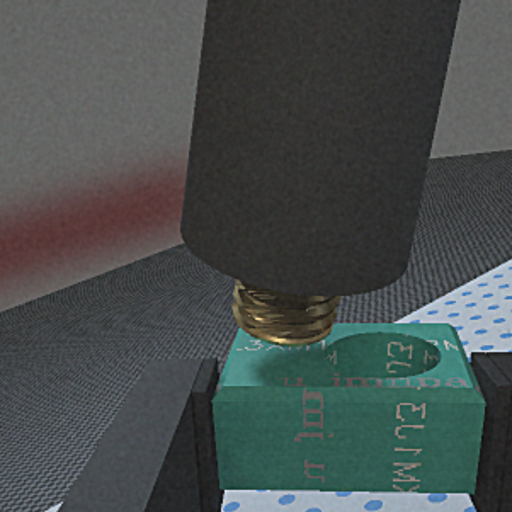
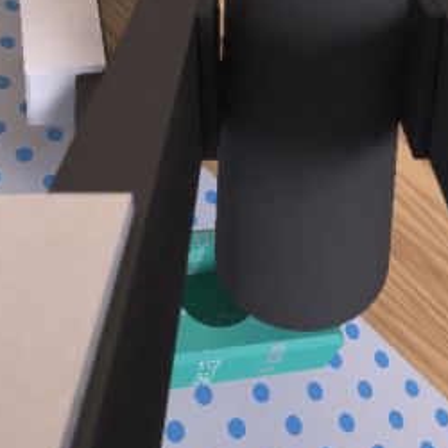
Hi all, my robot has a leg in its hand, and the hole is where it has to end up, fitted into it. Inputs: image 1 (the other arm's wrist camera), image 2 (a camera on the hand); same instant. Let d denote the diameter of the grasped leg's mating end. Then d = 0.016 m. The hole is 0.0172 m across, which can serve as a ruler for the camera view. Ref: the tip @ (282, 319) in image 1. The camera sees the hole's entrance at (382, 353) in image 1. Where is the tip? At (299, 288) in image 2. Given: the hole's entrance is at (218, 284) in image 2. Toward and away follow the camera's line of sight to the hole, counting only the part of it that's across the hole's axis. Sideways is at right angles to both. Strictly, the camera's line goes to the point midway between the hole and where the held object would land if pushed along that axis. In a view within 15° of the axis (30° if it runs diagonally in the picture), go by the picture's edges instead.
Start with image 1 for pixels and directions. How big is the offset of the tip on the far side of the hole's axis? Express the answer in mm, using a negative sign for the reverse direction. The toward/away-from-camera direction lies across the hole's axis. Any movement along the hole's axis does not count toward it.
4.4

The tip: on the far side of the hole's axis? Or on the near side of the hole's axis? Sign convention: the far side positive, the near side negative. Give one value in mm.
4.4

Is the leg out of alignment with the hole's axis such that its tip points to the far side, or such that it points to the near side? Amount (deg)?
Far side, 10.1°

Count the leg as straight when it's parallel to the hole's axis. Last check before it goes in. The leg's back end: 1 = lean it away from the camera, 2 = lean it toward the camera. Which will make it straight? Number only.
1

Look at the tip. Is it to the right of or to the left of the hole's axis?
Left

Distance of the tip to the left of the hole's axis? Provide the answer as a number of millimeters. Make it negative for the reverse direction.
14.9

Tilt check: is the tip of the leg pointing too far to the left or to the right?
left

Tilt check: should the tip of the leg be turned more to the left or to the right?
right
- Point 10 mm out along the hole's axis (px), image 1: (385, 288)
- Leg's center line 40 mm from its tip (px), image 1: (330, 22)
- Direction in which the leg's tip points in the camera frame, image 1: [-0.14, 0.77, 0.62]
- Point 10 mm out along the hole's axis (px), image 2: (227, 261)
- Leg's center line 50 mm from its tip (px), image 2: (309, 108)
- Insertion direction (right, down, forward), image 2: [-0.21, 0.66, 0.72]
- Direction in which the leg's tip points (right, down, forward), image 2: [0.01, 0.77, 0.64]
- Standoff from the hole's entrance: 3.8 mm
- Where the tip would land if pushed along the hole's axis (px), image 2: (294, 296)
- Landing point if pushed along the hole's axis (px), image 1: (283, 342)
